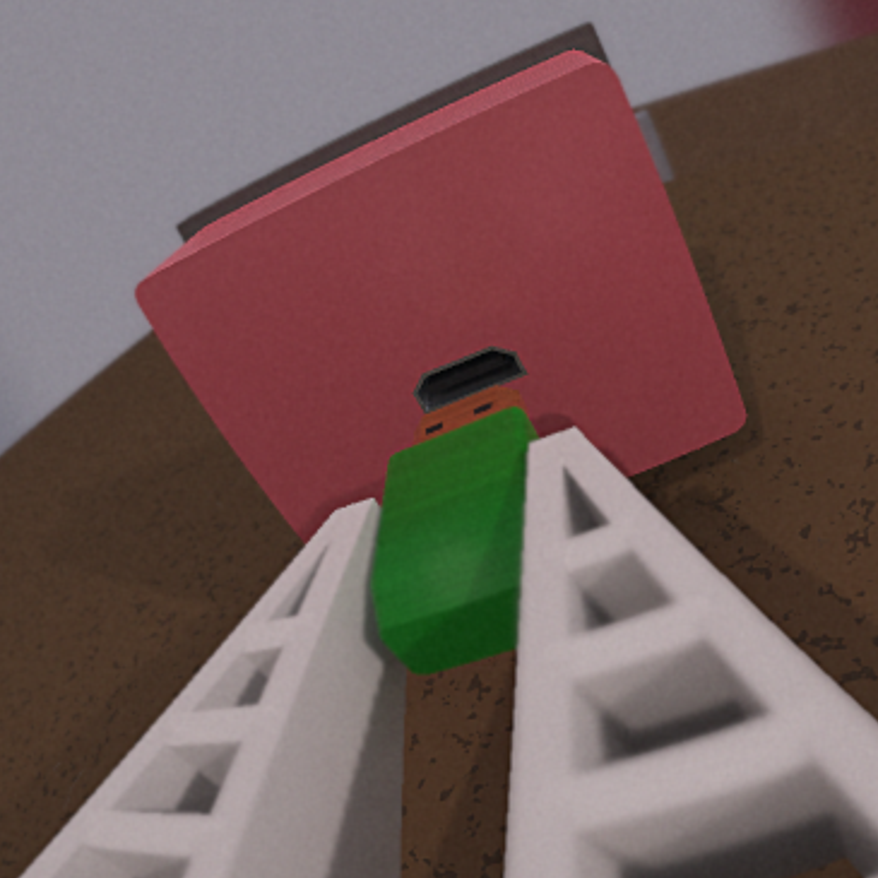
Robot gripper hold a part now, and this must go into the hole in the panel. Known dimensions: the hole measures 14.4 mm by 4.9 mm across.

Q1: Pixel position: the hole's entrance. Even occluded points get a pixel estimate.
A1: [466, 377]

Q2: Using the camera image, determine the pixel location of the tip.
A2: [466, 414]

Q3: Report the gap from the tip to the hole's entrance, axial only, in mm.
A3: 11.1 mm

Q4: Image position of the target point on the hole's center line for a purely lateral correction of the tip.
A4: [463, 423]

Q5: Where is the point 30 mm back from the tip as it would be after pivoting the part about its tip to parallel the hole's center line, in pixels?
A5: [456, 598]

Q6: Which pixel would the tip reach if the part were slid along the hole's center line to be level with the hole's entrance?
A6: [469, 369]

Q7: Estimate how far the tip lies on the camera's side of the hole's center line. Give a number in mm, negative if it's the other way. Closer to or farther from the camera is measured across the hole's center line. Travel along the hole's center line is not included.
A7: 1.3

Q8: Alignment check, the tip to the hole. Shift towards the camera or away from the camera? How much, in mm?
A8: away, 1.3 mm

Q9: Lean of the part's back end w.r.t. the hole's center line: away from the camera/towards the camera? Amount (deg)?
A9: towards, 1 deg

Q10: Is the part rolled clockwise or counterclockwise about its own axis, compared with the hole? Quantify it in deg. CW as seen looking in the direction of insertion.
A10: 0 deg

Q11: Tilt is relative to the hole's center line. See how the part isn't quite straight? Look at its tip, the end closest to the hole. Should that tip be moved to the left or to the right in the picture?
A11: Right

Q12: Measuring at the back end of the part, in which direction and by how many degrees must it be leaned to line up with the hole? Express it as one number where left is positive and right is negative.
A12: +2°
